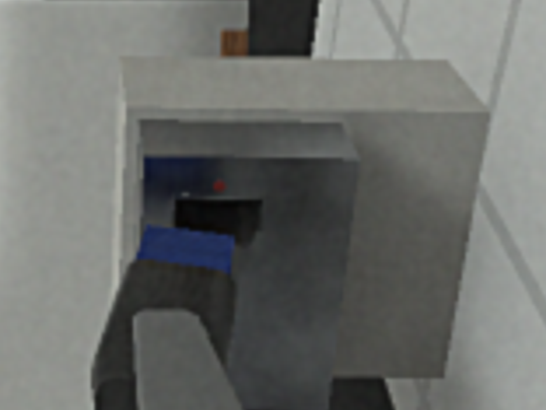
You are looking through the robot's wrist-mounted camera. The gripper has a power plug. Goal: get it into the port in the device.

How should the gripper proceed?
Tilt the power plug's rear end 12 deg right and 4 deg away from the camera, pivoting on its tip. Move the power plug 5.8 mm right and 1.9 mm away from the camera. Then slide it straight in.
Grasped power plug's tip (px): [188, 251]
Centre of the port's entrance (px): [216, 221]
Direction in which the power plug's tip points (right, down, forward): [0.27, -0.36, 0.89]
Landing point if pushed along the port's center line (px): [182, 219]
